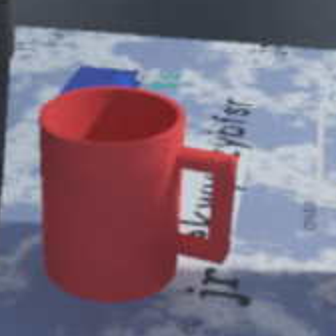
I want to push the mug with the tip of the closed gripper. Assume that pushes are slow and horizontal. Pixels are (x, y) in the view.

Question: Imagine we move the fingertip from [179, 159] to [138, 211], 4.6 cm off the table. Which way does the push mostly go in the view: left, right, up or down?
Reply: down

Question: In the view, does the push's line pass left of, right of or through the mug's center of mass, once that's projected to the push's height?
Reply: Right of it

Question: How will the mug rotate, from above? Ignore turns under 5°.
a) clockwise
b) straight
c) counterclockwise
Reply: a
